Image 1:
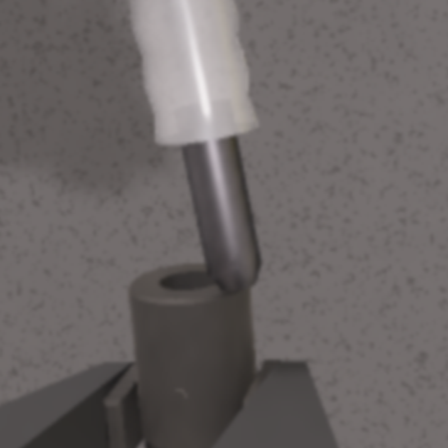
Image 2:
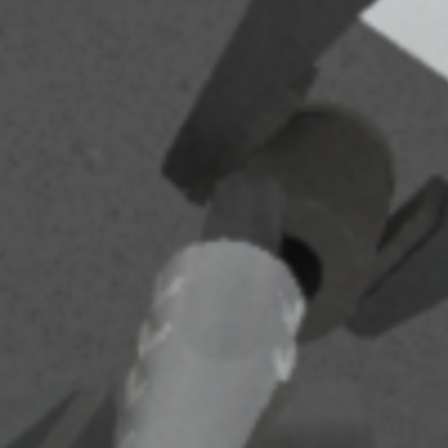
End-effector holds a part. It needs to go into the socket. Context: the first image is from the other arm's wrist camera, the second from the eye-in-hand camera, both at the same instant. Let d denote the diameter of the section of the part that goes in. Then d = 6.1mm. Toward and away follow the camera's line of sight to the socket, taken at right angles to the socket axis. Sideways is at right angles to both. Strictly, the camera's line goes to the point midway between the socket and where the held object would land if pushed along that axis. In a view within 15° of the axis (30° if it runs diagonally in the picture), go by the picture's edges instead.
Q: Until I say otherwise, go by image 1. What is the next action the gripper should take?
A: Tilt the part's tail end 7 degrees right and 5 degrees closer to the camera, pivoting on its tip. Shift the part 5 mm left and 6 mm farther from the camera. Then push it straight in.
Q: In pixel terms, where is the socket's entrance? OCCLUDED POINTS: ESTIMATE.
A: (189, 280)
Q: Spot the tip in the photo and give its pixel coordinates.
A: (238, 286)
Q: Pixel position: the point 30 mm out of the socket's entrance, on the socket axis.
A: (167, 13)
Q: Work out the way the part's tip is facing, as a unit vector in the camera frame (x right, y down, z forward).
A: [0.14, 0.95, 0.26]
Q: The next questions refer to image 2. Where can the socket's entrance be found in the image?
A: (281, 271)
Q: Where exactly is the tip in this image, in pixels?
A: (252, 190)
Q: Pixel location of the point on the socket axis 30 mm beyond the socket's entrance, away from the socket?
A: (208, 446)
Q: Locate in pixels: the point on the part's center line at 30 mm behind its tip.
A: (205, 402)
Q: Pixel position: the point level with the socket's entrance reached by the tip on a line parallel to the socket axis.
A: (253, 186)
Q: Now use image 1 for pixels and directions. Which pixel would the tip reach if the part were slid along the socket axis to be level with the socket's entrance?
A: (239, 292)
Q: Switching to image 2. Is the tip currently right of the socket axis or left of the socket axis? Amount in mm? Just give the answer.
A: left, 5 mm
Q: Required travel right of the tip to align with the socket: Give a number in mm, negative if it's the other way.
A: 5
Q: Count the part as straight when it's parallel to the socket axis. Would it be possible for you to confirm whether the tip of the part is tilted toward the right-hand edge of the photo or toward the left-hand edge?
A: It is tilted toward the left-hand edge.
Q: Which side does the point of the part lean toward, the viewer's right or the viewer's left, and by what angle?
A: The viewer's left, 6°
